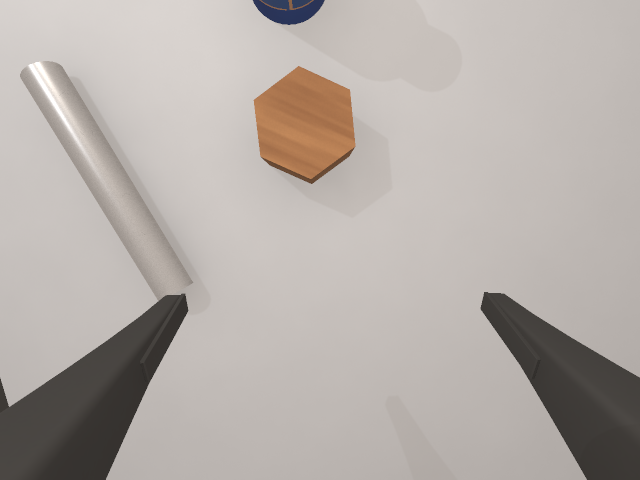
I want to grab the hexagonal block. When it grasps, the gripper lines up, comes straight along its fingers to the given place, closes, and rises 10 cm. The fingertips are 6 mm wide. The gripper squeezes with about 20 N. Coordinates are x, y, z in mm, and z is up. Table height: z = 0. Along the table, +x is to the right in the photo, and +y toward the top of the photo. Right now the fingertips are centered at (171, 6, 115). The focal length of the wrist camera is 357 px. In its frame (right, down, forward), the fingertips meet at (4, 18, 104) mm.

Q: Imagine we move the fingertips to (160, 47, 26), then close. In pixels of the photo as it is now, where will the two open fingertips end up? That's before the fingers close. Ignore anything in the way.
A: (225, 182) and (388, 182)

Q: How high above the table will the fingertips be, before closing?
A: 26 mm

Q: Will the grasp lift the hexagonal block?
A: No.
